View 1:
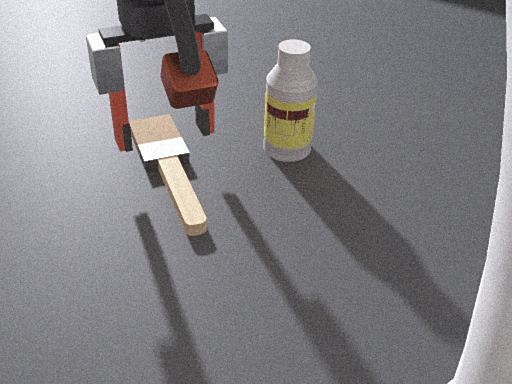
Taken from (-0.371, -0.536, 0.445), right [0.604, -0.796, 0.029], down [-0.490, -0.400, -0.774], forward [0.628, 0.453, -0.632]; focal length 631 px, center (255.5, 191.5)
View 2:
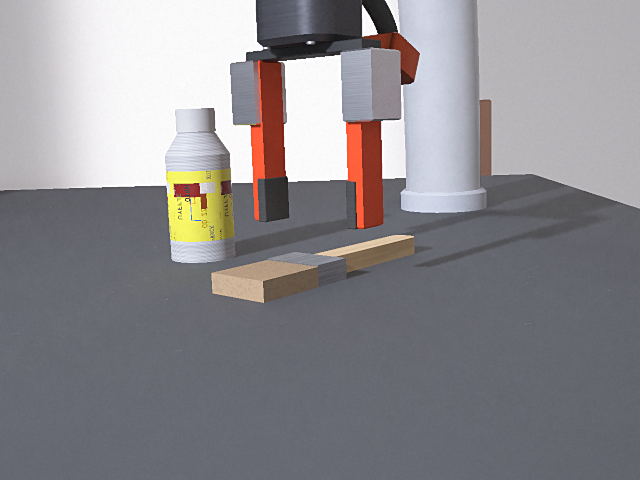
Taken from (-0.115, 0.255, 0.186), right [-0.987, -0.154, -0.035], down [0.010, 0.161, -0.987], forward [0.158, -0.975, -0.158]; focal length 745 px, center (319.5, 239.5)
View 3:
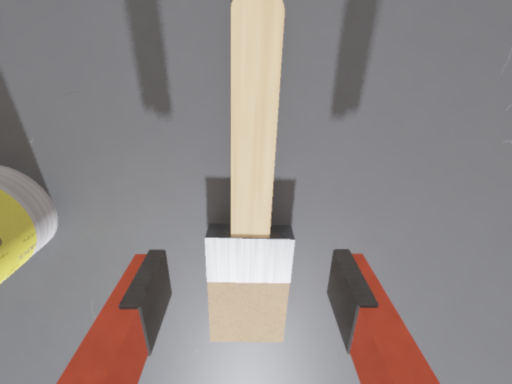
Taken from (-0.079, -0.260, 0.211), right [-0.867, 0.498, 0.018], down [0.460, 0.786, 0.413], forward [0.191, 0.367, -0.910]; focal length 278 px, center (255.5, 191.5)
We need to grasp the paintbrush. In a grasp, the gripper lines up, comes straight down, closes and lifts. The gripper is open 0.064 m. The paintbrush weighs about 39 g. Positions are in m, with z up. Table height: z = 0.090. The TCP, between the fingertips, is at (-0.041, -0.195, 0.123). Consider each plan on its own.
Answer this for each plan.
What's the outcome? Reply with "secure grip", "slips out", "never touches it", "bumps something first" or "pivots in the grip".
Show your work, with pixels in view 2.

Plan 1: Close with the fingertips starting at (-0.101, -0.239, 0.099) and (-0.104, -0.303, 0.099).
Open fingertips: (417, 248) and (423, 234)
Their height above the table: 0.009 m
Way in: clear.
The fingers overlap it by 0.003 m from their tips.
They meet a corner or a slope.
That's too steep for friction to hold.
Answer: slips out

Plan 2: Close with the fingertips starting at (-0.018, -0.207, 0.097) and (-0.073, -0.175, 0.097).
Open fingertips: (286, 261) and (367, 271)
Their height above the table: 0.007 m
Way in: clear.
The fingers overlap it by 0.006 m from their tips.
Width at the pads: 0.042 m
Once gripped, the pads press on it head-on.
Weight: about 39 g
Center of mass: (318, 266), 0.001 m horizontally from the middle of where it's gripped
The pads can hold that.
Answer: secure grip

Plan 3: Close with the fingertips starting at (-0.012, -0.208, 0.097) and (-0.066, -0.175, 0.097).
Open fingertips: (277, 261) and (355, 271)
Their height above the table: 0.007 m
Way in: clear.
The fingers overlap it by 0.006 m from their tips.
Width at the pads: 0.041 m
Once gripped, the pads press on it head-on.
Weight: about 39 g
Center of mass: (318, 266), 0.003 m horizontally from the middle of where it's gripped
The pads can hold that.
Answer: secure grip
